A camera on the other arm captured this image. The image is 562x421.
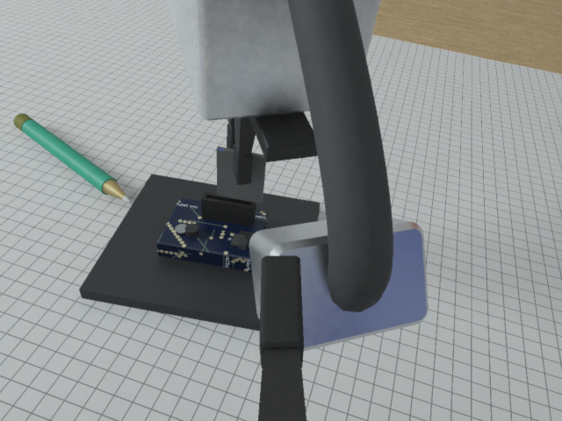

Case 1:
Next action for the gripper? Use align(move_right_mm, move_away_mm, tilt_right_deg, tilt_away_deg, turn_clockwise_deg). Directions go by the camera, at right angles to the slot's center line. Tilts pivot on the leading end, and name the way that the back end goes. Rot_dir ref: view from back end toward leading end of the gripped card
align(-5.8, 0.8, 0, 6, -1)

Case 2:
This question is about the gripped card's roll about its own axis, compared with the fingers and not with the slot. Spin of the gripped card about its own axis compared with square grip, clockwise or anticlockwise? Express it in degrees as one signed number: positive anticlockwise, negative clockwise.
-26

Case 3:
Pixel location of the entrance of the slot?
x=228, y=199

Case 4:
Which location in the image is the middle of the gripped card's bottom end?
x=239, y=198

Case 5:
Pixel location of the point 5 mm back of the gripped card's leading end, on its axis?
x=240, y=191

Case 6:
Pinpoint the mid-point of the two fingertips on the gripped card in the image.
x=238, y=167

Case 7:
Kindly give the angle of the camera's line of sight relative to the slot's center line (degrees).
49°

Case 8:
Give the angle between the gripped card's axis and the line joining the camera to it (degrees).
44°

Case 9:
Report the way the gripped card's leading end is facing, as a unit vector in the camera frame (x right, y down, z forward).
[-0.10, 0.67, 0.74]

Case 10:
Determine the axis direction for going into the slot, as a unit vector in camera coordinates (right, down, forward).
[-0.10, 0.74, 0.66]

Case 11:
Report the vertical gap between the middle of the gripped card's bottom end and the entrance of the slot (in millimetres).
2.0 mm

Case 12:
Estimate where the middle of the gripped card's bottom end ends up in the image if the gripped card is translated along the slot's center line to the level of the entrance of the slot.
x=239, y=201
